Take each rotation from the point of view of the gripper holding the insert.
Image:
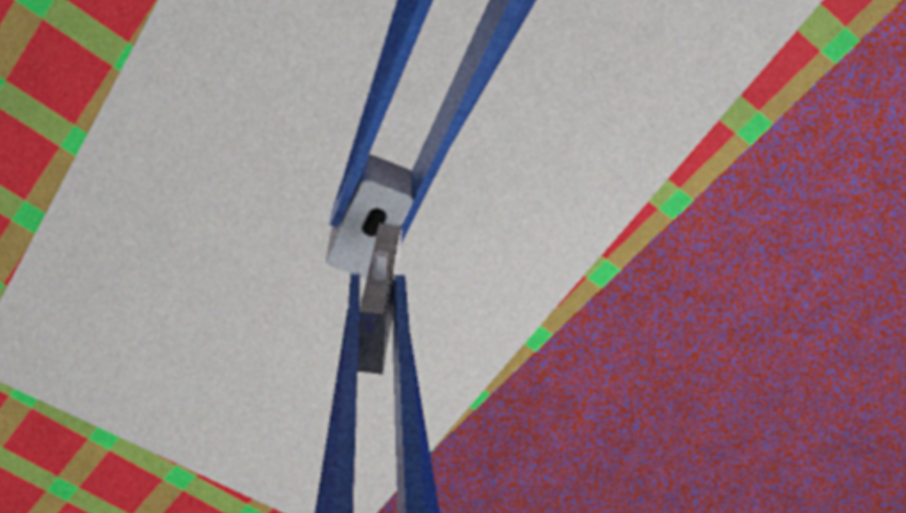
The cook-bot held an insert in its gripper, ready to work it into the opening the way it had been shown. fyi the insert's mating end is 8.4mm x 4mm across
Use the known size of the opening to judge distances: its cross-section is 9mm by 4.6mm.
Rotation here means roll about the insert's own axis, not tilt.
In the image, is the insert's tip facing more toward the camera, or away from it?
away
